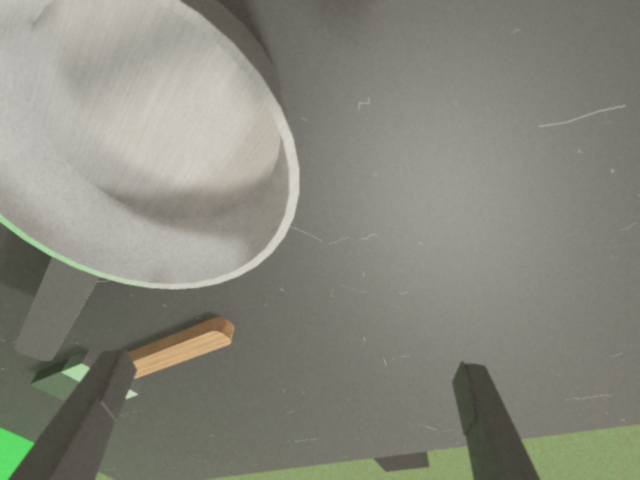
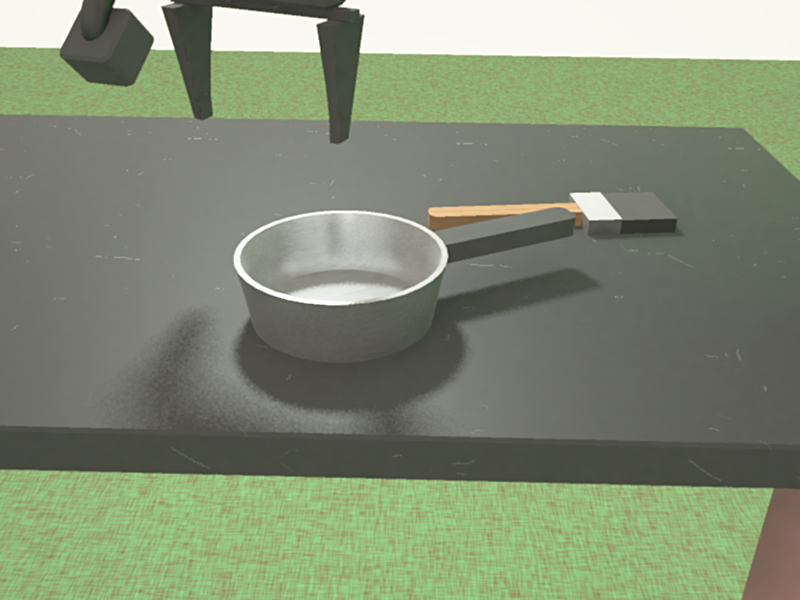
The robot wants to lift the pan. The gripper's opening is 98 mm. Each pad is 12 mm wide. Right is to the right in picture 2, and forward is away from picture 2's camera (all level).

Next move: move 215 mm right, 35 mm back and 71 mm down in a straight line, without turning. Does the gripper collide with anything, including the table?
Yes.
